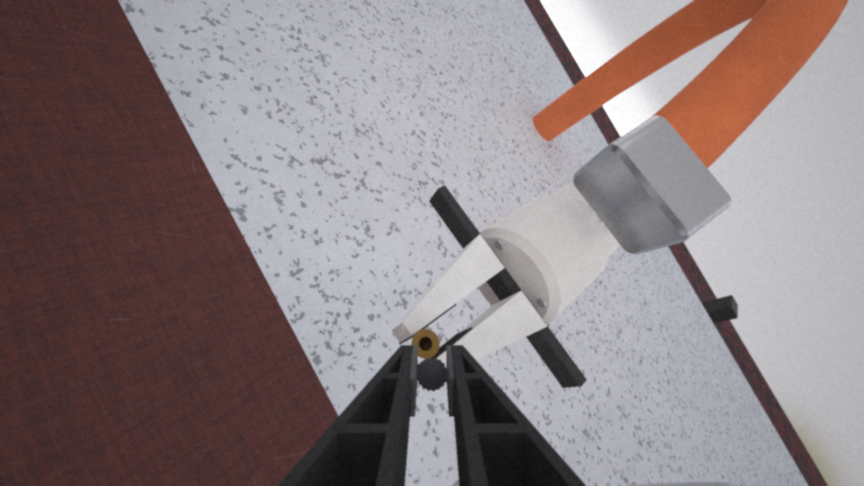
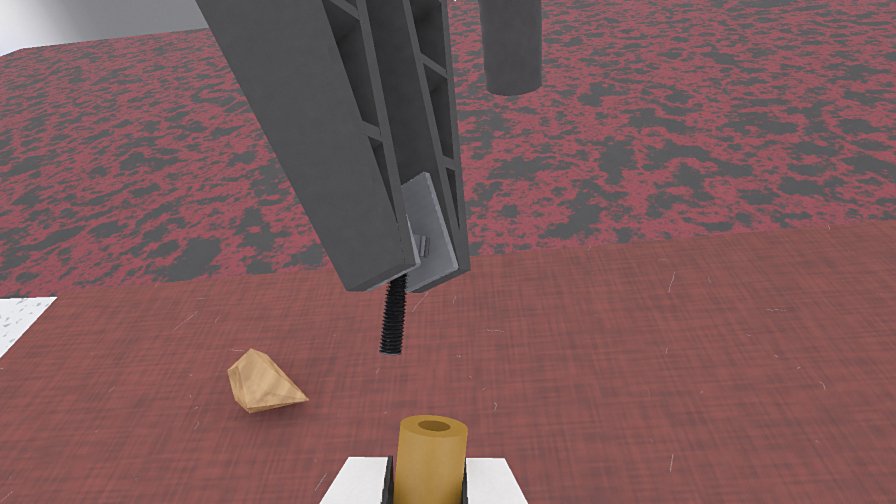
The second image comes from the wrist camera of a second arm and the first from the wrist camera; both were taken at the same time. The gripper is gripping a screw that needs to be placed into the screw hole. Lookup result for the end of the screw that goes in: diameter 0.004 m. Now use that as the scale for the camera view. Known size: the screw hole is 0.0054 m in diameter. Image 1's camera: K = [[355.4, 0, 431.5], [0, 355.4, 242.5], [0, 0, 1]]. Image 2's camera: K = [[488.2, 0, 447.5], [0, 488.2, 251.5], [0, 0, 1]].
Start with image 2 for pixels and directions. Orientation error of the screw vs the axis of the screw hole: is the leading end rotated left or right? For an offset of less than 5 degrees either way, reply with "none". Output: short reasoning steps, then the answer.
Leading end at [390, 353]
10 mm back along its center line: [396, 294]
If it were straight, that would be at [396, 294]
The difference has a component of 0.1 px right
At about 5.86 px/mm, that's 0.1 / 5.86 = 0.0 mm
Its rear end leans asin(0.0 / 10) = 0° that way
=> none

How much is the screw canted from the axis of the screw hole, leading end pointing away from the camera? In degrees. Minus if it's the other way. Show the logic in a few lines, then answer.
Leading end at [390, 353]
10 mm back along its center line: [396, 294]
If it were straight, that would be at [396, 294]
The difference has a component of 0.0 px closer to the camera
At about 0.47 px/mm, that's 0.0 / 0.47 = 0.0 mm
Its rear end leans asin(0.0 / 10) = 0° that way
=> 0

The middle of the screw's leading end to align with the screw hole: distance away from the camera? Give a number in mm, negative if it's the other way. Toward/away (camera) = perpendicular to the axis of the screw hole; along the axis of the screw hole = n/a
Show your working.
Leading end at [390, 353], screw hole at [434, 425]
Gap along the axis ≈ 10.5 mm
Pushed straight in, it lands at [384, 415]
Its miss has a component of 6.2 px farther from the camera
Scale that way ≈ 1.9 px/mm
Offset = 6.2 / 1.9 = 3.3 mm
=> -3.3
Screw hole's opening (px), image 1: [425, 343]
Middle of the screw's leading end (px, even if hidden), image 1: [431, 369]
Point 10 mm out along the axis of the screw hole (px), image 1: [425, 343]
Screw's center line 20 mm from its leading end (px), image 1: [431, 374]
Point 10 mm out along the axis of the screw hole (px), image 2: [440, 364]
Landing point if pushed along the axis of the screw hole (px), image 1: [431, 367]
